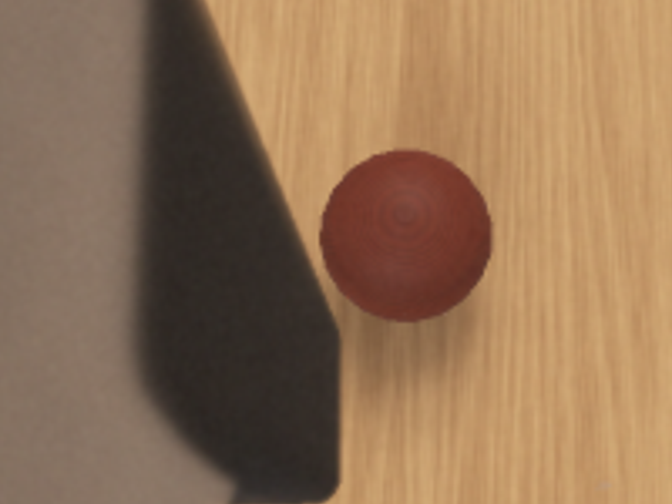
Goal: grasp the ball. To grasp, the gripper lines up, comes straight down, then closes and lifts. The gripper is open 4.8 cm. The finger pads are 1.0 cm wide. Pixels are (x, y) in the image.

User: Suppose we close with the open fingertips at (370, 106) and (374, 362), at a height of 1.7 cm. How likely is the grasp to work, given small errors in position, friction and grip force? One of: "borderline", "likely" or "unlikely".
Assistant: likely
